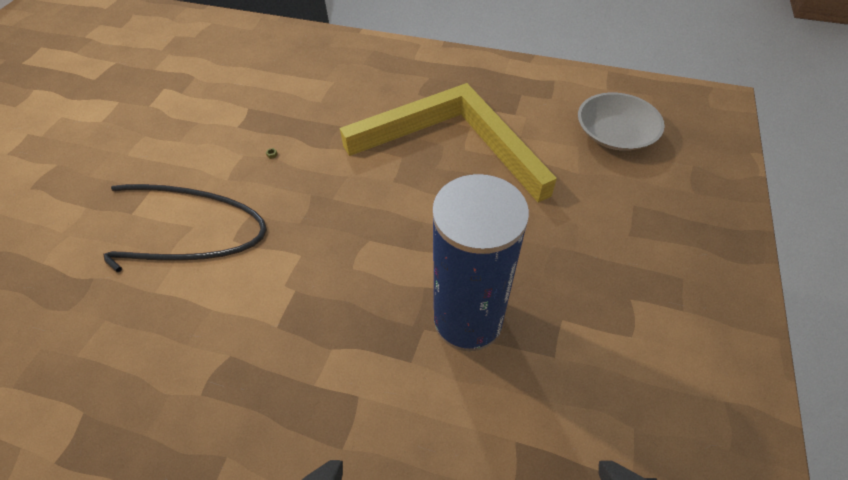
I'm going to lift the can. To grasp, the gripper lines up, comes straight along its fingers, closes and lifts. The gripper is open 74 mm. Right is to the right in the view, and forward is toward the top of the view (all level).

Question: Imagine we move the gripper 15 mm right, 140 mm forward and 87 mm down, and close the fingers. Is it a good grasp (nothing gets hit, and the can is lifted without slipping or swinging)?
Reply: Yes

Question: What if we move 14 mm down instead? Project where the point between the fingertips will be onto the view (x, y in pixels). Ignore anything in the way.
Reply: [467, 476]

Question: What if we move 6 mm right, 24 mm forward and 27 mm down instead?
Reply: [477, 412]
